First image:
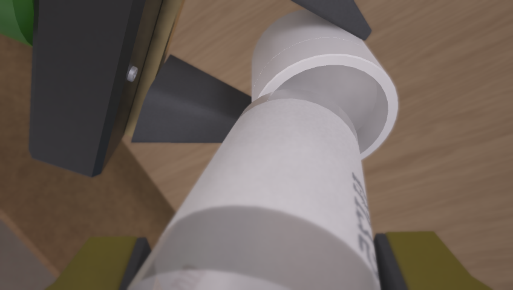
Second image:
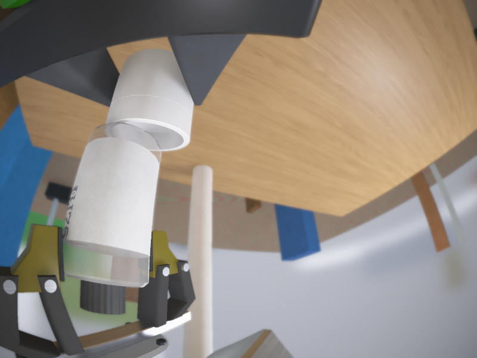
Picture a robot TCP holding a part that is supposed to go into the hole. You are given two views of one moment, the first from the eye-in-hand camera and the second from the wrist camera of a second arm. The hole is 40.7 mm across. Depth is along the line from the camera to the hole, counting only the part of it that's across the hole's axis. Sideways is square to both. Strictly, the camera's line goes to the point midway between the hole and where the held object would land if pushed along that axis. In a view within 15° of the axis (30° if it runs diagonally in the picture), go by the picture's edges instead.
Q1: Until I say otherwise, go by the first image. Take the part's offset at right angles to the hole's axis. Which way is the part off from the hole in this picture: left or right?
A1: left
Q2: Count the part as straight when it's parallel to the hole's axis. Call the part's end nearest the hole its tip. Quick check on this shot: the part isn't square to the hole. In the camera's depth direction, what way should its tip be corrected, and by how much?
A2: Toward the camera, 14°
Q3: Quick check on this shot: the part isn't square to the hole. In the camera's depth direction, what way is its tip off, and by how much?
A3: Away from the camera, 14°
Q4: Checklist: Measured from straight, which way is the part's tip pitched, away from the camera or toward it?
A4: The tip is pitched 14° away from the camera.
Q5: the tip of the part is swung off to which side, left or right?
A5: right
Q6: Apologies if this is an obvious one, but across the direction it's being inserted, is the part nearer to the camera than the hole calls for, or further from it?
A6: further
